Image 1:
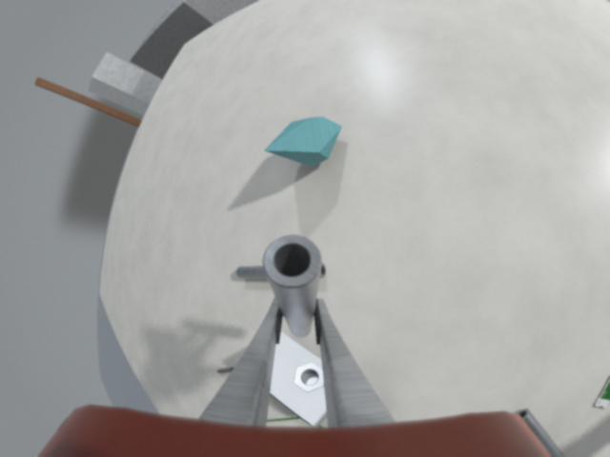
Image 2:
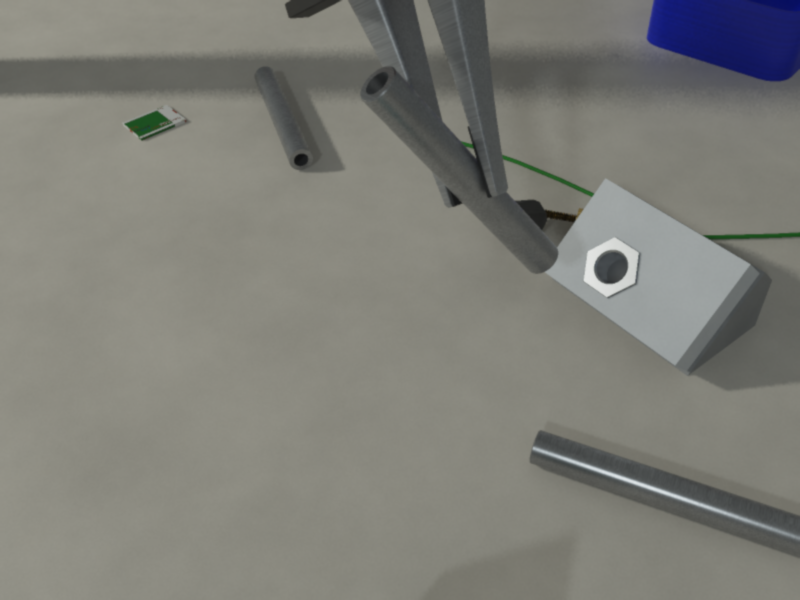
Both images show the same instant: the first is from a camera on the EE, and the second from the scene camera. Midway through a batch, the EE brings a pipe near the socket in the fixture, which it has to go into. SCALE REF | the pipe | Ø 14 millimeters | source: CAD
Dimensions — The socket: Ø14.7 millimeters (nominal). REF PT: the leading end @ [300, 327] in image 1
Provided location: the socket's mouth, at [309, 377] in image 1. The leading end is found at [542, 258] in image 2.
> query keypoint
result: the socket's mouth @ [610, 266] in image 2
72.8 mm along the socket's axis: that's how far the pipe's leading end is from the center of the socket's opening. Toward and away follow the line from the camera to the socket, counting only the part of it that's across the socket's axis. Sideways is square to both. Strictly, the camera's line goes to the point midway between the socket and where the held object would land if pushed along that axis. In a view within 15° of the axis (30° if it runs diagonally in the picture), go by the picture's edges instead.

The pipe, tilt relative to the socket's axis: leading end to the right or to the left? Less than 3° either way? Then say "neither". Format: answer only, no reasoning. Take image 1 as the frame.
neither

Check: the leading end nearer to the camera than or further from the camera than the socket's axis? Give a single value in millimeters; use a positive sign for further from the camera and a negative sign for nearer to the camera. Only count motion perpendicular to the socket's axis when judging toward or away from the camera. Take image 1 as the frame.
14.1

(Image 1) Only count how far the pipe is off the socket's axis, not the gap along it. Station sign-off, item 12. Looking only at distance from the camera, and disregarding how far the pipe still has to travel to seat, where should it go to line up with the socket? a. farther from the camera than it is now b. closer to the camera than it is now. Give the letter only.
b

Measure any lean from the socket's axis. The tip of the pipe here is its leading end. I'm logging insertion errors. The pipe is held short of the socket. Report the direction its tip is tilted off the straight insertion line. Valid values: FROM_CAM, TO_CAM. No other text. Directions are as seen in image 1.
FROM_CAM
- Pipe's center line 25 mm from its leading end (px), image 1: [299, 320]
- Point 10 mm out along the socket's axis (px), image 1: [308, 374]
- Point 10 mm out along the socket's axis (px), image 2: [602, 261]
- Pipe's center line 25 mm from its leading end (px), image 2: [508, 222]
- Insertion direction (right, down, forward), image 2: [0.57, 0.21, 0.79]
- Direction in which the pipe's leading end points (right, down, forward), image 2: [0.60, 0.49, 0.63]
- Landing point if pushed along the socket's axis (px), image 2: [611, 297]
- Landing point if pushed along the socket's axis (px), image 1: [309, 361]
